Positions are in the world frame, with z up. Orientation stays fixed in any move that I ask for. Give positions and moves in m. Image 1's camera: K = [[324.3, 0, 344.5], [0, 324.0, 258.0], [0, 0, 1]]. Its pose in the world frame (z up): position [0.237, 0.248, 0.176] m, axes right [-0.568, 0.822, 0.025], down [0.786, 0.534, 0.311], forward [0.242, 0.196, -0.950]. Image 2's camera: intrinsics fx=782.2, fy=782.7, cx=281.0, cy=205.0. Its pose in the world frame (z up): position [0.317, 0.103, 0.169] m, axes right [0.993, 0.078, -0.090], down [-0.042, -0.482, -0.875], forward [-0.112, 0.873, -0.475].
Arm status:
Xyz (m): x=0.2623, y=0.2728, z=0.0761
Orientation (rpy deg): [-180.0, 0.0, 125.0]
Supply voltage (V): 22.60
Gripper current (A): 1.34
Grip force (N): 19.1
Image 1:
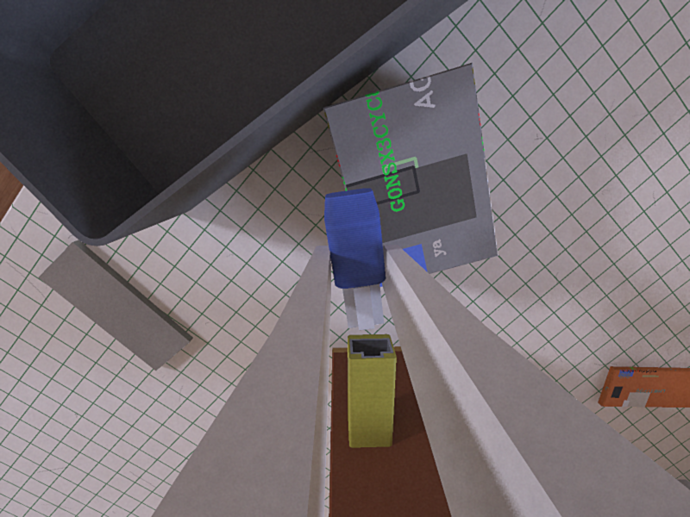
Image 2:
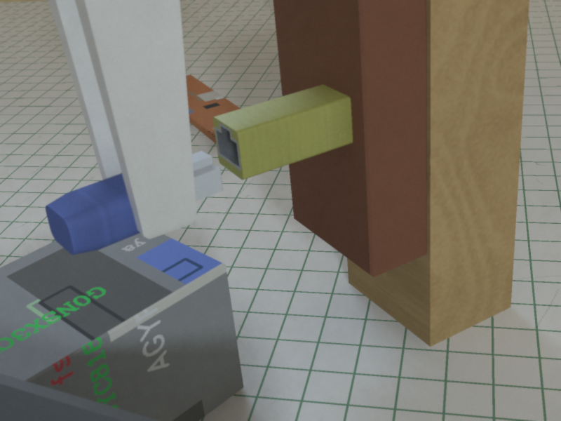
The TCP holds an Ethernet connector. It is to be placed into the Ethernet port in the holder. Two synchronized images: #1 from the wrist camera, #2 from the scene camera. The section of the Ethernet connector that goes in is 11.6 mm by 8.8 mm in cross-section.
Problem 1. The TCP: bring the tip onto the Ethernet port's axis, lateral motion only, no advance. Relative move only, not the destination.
x=-0.0008, y=0.0012, z=0.0044
